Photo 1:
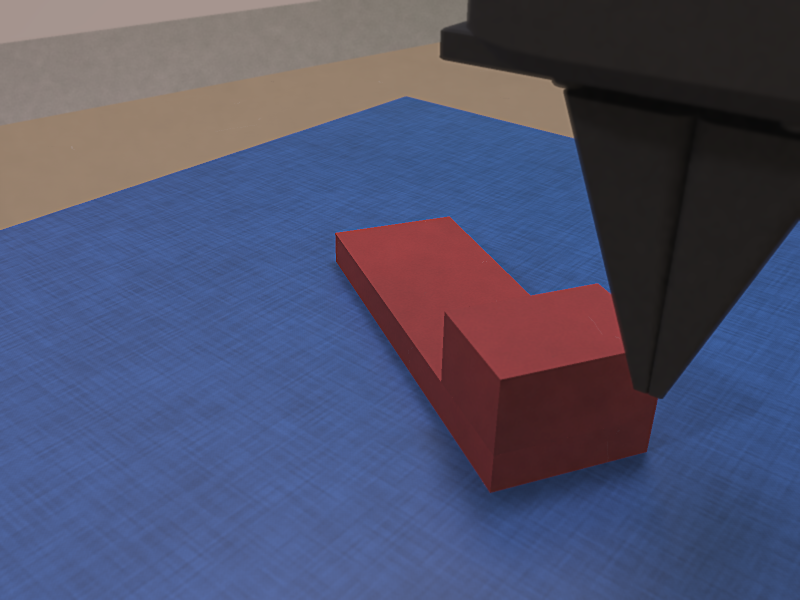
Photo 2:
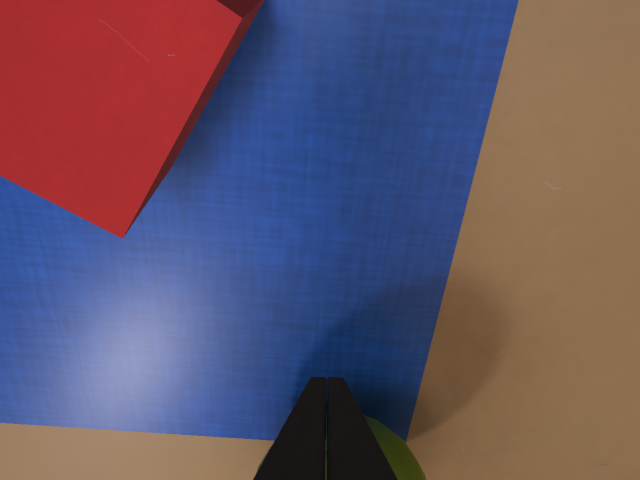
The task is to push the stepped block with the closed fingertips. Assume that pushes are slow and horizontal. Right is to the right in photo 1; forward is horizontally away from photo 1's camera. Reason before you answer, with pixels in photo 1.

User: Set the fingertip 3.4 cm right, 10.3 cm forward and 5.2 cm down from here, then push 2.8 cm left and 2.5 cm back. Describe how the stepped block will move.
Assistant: Center of mass: (488, 335)
Path: (651, 331) to (582, 373)
Looking along the push, its line passes 3.6 cm left of the center of mass.
Pushing on the left turns it clockwise.
Answer: It slides, and turns clockwise by about 15° (seen from above).
